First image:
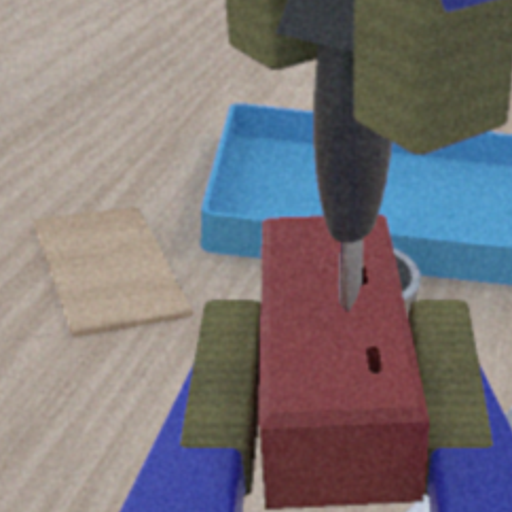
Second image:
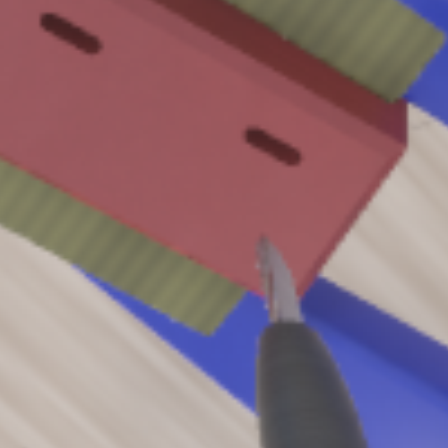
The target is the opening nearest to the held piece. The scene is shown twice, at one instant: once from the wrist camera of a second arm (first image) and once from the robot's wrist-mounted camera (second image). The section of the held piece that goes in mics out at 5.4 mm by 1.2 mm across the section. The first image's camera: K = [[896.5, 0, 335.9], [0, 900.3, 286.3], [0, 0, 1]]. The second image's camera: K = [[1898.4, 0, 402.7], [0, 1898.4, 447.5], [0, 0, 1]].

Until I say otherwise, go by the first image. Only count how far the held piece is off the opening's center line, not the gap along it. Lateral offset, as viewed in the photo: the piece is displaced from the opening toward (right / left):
Left
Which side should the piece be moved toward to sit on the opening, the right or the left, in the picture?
right
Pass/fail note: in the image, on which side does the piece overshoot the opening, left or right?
Left
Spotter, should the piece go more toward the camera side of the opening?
No
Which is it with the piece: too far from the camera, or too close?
Too close to the camera, 2.7 mm.
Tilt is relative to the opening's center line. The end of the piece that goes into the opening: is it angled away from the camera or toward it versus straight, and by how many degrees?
Away from the camera, 13°
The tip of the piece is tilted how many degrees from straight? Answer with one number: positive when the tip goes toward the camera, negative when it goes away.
-13°
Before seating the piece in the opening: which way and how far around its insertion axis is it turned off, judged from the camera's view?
clockwise 27°
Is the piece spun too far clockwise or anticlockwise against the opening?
clockwise
